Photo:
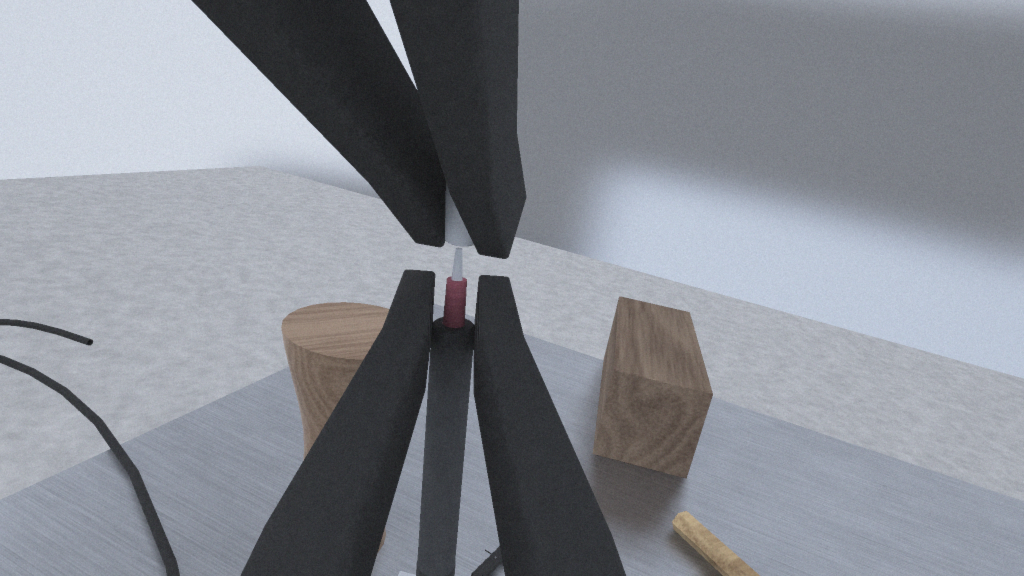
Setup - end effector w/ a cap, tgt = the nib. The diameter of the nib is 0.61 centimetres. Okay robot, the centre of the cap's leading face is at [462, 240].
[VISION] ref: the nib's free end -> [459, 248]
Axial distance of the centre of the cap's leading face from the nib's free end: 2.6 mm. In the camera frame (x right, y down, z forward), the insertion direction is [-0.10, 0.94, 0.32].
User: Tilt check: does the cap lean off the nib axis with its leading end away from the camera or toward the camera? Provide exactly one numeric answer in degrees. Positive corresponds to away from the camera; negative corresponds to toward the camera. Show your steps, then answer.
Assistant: If it were straight, the cap would be seen about 76° from end-on
It's seen about 69° from end-on
Its back end leans 76 - 69 = 7° toward the camera, so its leading end points away from the camera
=> 7
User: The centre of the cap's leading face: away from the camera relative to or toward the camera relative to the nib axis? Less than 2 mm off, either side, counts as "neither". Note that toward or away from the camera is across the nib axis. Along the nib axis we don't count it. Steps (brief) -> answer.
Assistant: Leading end at [462, 240], nib at [459, 248]
Gap along the axis ≈ 2.6 mm
Pushed straight on, it lands at [462, 249]
Its miss has a component of 0.9 px toward the camera
Scale that way ≈ 0.99 px/mm
Offset = 0.9 / 0.99 = 0.9 mm
=> neither
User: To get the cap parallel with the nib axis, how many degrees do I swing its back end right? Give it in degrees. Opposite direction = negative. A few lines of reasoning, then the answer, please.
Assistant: Leading end at [462, 240]
10 mm back along its center line: [463, 203]
If it were straight, that would be at [465, 202]
The difference has a component of 1.6 px left
At about 3.9 px/mm, that's 1.6 / 3.9 = 0.4 mm
Its back end leans asin(0.4 / 10) = 2° that way, so its leading end points right
=> 2
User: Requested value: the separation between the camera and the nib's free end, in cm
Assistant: 16.3 cm
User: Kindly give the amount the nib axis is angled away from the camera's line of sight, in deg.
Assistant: 75°
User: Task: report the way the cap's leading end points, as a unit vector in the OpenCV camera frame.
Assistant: [-0.06, 0.90, 0.42]
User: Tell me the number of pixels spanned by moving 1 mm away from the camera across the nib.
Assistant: 1.0
